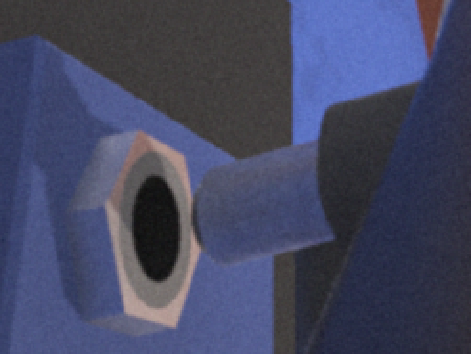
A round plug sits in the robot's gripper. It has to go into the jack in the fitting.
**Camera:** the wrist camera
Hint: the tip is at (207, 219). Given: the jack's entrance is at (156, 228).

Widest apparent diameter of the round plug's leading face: 70 px
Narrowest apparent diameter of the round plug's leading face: 31 px
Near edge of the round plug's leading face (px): (191, 223)
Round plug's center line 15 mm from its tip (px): (359, 179)
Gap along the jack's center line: 4.0 mm
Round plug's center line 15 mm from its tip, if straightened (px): (361, 186)
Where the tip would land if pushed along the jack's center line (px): (167, 228)

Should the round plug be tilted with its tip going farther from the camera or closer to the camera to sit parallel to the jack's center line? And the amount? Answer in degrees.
Closer, 1.5°

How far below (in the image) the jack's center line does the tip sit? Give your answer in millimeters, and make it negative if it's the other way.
0.2

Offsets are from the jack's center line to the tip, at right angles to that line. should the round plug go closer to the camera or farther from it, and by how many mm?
closer to the camera, 1.9 mm

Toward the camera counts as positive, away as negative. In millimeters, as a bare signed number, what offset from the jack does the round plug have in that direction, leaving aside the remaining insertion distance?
-1.9

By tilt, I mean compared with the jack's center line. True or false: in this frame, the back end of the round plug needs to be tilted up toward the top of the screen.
False

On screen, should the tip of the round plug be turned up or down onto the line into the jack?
up
